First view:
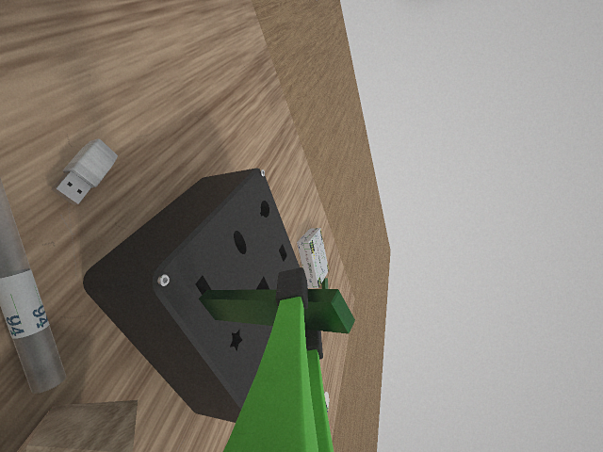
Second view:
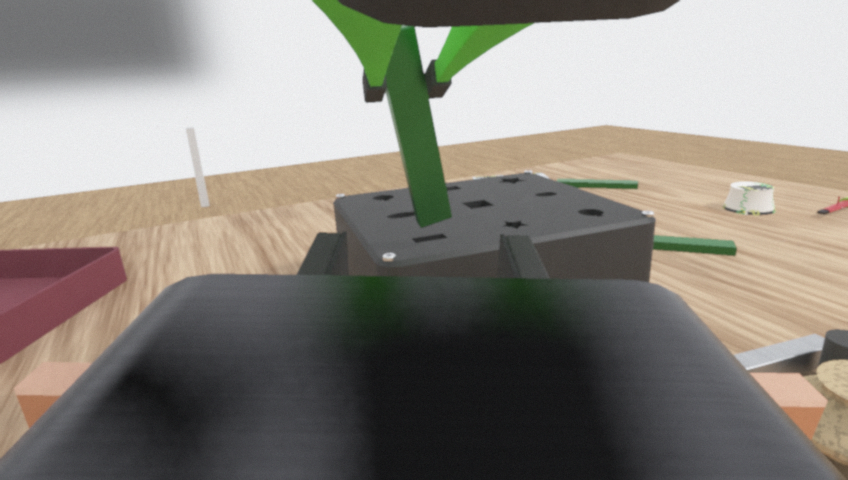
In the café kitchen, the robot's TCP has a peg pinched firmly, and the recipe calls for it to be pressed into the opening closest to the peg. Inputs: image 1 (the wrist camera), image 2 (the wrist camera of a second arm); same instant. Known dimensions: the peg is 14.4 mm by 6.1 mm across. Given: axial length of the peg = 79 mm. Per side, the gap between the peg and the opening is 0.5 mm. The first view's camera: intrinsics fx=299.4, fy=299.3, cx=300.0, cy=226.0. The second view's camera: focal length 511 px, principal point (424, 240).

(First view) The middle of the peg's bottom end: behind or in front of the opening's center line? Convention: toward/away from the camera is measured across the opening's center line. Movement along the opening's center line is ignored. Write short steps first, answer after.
The first view: leading end at (210, 305), opening at (205, 289)
The second view: leading end at (434, 220), opening at (429, 238)
Let g be the gap along the axis, d the offset away from the first view's camera, and s the offset downward in the first view
s ≈ 7.6 mm
In the first view it looks 3.0 mm out along the axis: 0.75 g + 0.66 d - 0.02 s = 3.0
In the second view it looks 7.4 mm out along the axis: 0.95 g + 0.28 d - 0.16 s = 7.4
Solving: g = 11.5 mm, d = -8.3 mm
Answer: in front

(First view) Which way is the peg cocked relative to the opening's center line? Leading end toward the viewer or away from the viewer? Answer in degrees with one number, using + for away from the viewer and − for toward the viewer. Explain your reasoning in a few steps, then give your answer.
If it were straight, the peg would be seen about 50° from end-on
It's seen about 33° from end-on
Its back end leans 50 - 33 = 17° toward the viewer, so its leading end points away from the viewer
Answer: +17

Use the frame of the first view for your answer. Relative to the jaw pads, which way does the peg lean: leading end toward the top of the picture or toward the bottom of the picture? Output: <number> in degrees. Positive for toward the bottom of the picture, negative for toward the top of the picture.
+11

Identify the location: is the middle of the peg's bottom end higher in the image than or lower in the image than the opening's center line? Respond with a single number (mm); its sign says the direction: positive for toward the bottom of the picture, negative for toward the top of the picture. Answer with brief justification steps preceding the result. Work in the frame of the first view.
Leading end at (210, 305), opening at (205, 289)
Gap along the axis ≈ 11.6 mm
Pushed straight in, it lands at (192, 304)
Its miss has a component of 14.8 px toward the bottom of the picture
Scale that way ≈ 1.95 px/mm
Offset = 14.8 / 1.95 = 7.6 mm
Answer: +7.6

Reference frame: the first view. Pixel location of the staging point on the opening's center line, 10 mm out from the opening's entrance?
(219, 290)

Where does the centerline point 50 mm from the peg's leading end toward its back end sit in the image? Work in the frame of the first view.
(282, 308)

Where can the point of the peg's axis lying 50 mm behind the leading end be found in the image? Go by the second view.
(410, 109)

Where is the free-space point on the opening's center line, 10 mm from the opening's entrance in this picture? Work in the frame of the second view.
(428, 217)

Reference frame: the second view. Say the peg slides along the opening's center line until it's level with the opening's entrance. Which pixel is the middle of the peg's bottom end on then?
(435, 246)

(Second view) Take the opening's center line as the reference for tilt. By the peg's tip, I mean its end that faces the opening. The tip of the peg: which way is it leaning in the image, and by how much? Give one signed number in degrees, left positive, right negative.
-8°

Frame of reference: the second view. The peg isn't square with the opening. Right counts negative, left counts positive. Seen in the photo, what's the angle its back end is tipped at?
8°
